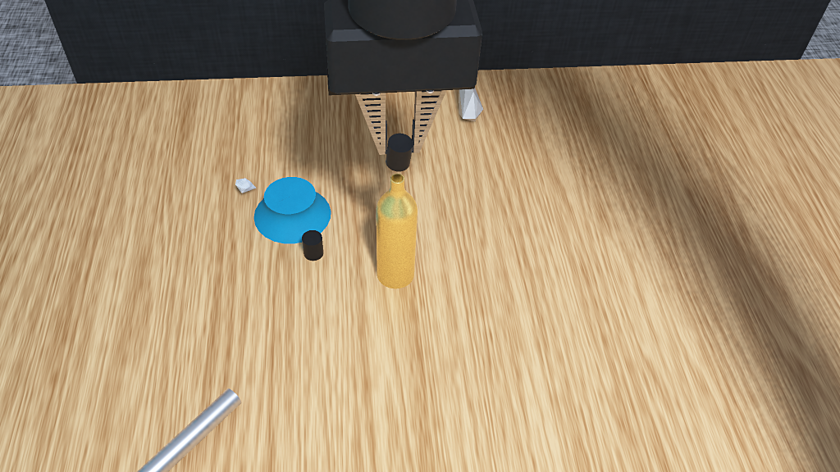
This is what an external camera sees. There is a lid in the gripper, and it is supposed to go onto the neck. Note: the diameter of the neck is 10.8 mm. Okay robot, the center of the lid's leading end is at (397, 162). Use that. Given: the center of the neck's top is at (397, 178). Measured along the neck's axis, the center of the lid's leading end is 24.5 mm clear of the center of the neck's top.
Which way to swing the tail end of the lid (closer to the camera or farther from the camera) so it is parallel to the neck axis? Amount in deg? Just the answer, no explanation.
6 degrees farther
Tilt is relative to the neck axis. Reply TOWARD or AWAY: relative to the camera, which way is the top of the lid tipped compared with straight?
TOWARD
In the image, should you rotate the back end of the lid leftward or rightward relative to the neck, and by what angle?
Leftward, 5°
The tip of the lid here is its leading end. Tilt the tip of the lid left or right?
Right
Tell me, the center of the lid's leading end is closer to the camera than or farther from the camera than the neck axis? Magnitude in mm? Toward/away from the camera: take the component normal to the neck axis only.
8.1 mm closer
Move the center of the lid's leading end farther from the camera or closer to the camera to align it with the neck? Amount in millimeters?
8.1 mm farther
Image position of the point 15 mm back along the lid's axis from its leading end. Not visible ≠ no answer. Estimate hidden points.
(399, 148)
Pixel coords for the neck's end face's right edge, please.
(404, 178)
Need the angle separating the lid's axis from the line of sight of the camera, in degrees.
40
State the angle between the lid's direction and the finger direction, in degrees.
8
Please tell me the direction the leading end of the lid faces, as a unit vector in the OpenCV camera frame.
[-0.12, 0.55, 0.82]
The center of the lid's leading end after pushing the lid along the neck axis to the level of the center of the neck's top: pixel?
(397, 186)
